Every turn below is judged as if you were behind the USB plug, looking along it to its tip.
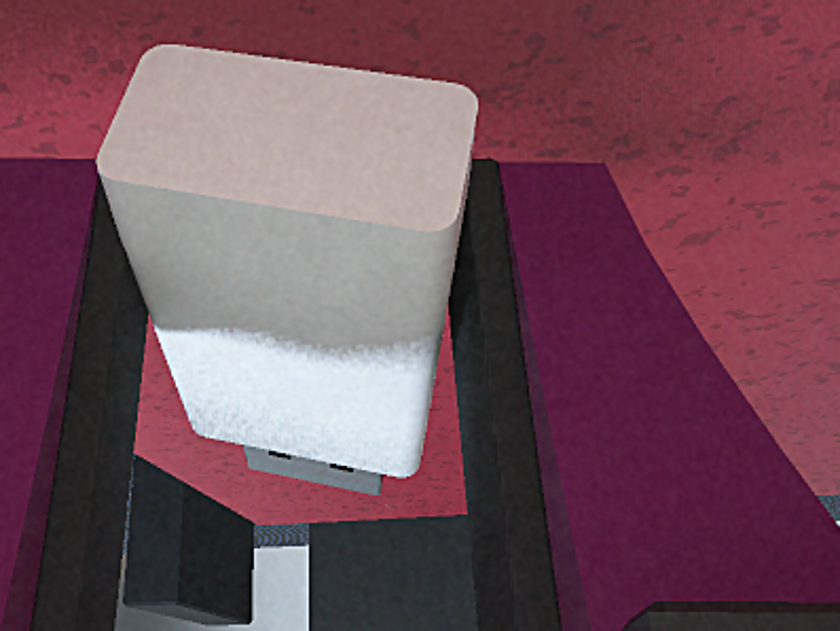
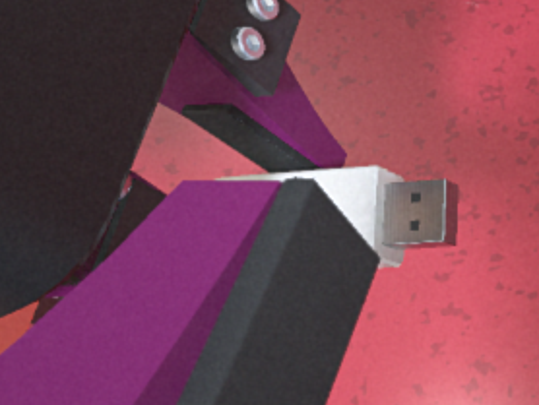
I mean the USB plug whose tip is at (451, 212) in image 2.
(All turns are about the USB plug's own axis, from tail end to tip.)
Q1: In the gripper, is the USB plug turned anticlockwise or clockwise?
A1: clockwise
